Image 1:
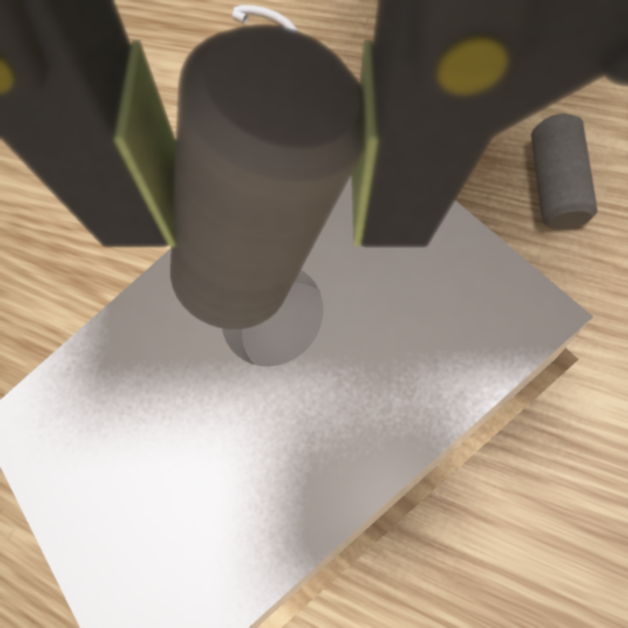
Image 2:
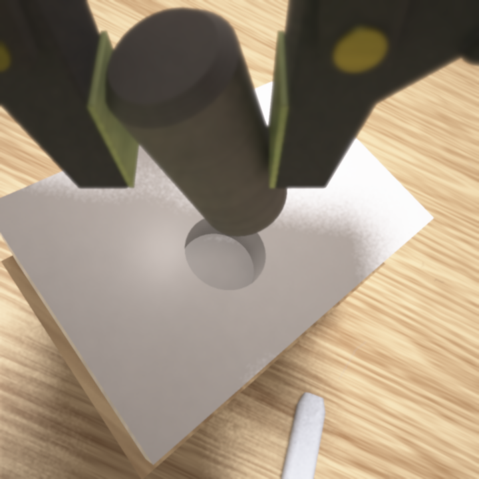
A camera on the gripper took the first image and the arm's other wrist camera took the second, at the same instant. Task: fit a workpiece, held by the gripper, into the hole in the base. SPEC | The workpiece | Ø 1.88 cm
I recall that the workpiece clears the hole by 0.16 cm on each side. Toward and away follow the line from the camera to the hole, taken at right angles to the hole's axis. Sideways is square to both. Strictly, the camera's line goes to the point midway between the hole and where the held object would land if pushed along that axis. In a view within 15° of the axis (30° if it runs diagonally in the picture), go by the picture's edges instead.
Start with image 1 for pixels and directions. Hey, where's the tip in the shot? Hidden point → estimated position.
(229,279)

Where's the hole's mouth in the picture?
(271,313)

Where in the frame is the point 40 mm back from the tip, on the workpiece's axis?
(281,92)

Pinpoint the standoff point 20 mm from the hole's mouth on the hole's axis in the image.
(233,280)

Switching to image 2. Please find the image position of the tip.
(245,198)

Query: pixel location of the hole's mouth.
(226,250)

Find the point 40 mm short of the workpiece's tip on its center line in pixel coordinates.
(165,60)

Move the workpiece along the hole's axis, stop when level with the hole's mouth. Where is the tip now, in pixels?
(222,245)

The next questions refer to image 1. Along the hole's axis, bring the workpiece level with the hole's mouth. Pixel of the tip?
(275,319)

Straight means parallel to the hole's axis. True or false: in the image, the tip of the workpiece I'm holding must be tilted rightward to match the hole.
True

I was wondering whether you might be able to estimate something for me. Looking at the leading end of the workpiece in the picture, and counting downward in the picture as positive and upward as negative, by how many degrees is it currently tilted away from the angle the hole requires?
+6°

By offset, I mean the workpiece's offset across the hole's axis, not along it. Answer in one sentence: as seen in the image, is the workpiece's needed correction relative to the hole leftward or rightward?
Its needed correction is leftward.

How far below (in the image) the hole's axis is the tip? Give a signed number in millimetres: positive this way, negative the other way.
1.4

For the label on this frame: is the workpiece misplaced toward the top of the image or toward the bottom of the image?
Bottom

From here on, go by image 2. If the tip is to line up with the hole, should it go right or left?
right
